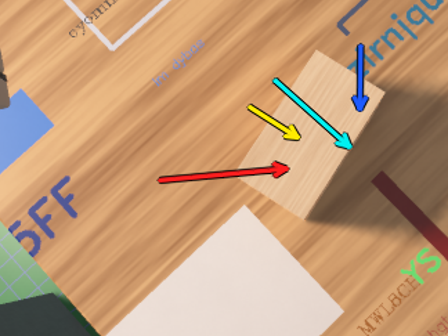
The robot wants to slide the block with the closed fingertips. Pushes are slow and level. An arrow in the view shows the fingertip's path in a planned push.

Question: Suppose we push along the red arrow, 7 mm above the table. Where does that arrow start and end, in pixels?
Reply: From (160, 180) to (285, 168)

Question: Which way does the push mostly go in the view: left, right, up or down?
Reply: right

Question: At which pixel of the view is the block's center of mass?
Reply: (310, 141)

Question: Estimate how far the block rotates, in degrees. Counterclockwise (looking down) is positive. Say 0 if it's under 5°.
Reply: 21
